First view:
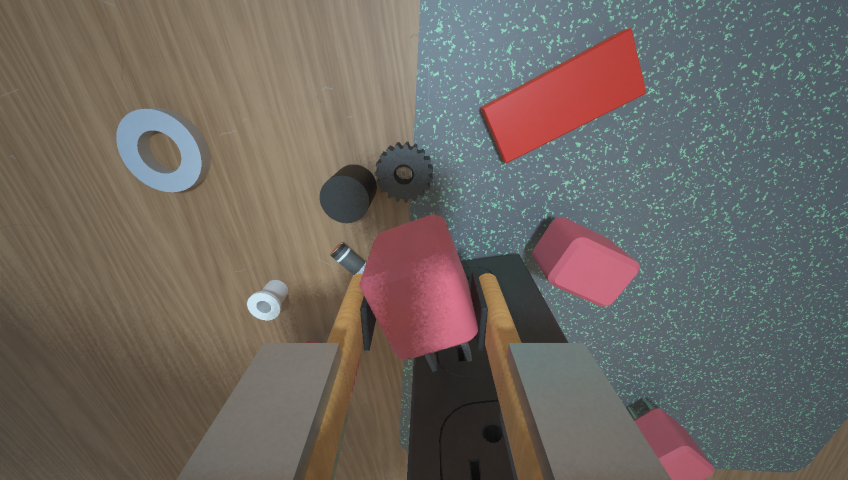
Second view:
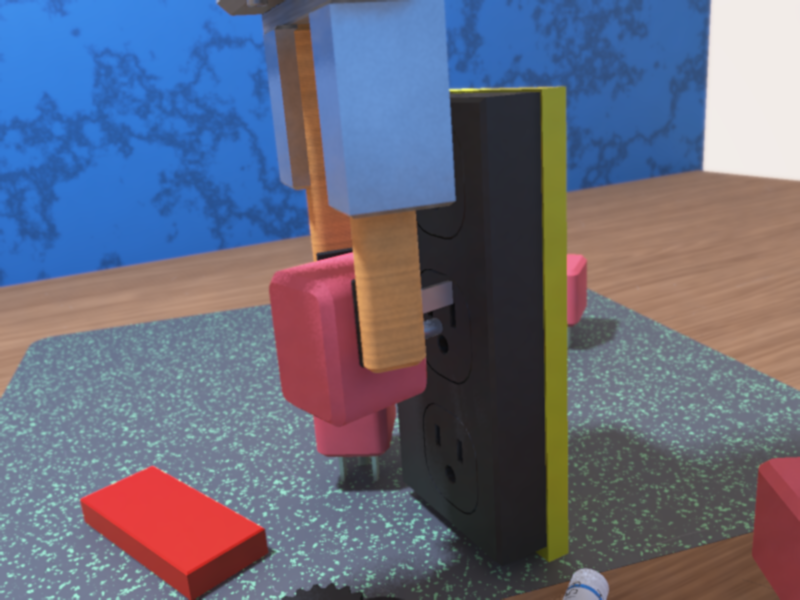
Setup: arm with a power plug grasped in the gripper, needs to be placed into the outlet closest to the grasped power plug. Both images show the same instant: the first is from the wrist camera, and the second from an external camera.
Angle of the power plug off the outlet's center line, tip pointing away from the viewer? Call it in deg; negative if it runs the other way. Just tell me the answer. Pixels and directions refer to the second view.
10.5
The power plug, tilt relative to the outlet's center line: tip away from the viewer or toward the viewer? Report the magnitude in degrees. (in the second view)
Away, 10.5°
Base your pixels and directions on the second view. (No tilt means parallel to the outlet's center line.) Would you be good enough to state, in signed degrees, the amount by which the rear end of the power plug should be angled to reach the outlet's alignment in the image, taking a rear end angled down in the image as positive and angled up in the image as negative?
-3.8°
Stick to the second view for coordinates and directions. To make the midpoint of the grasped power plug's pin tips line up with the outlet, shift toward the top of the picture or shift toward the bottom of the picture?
Down
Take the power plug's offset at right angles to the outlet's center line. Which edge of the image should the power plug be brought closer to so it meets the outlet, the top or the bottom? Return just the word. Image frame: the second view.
bottom
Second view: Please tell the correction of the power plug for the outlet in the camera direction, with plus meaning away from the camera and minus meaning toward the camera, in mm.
+13 mm
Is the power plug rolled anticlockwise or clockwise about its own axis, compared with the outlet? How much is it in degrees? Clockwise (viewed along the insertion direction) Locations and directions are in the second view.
Anticlockwise, 0.8°
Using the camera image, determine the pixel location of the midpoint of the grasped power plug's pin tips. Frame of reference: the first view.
(450,349)
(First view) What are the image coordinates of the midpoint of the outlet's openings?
(475,342)
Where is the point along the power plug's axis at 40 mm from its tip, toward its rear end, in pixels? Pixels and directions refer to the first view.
(410,257)
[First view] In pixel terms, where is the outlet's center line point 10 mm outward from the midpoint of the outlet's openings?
(472,322)
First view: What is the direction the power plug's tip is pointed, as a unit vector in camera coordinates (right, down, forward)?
[0.35, 0.86, 0.38]
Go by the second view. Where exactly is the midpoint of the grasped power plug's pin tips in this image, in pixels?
(436,305)
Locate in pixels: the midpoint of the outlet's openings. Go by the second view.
(441,326)
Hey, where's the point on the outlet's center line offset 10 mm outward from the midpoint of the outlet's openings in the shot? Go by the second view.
(413,333)
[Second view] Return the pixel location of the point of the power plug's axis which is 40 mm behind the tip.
(319,344)
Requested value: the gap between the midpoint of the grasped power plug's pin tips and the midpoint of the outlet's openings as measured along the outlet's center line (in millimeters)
7 mm
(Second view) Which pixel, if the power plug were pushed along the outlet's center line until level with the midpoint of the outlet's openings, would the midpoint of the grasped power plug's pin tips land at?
(457,300)
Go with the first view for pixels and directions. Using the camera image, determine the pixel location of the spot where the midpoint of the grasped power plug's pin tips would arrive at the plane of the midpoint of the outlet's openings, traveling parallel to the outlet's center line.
(453,364)
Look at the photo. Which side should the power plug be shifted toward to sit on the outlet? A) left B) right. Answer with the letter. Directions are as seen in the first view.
B
